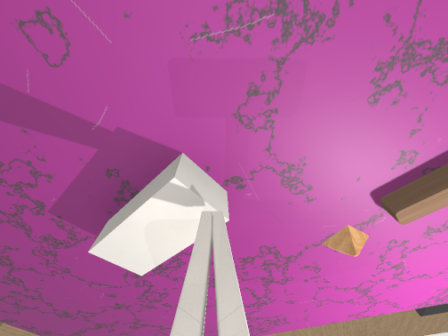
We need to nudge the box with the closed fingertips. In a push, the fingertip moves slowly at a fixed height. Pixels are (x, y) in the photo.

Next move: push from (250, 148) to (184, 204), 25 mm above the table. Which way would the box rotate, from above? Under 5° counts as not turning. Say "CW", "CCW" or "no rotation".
no rotation
